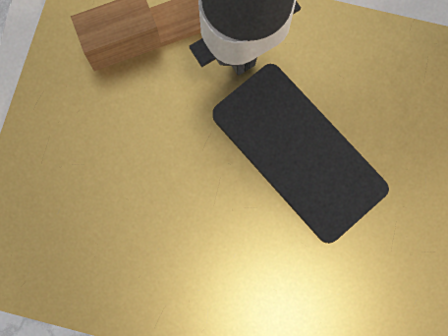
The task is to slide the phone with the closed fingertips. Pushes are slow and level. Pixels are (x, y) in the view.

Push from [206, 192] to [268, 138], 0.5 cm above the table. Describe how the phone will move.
It slides, and turns clockwise by about 20° (seen from above).
